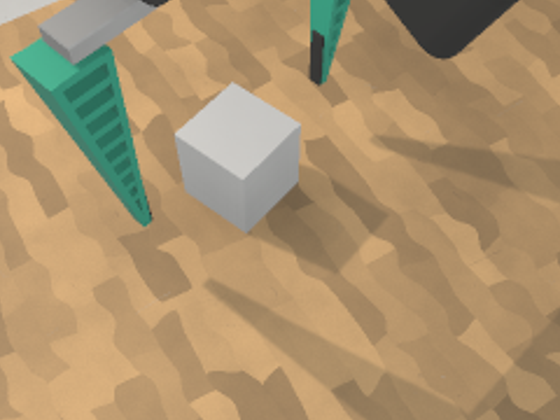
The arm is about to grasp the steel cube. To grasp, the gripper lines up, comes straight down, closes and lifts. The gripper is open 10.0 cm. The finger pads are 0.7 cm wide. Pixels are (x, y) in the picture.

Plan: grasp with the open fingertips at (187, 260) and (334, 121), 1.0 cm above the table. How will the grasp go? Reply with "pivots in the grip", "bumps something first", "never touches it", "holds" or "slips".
holds
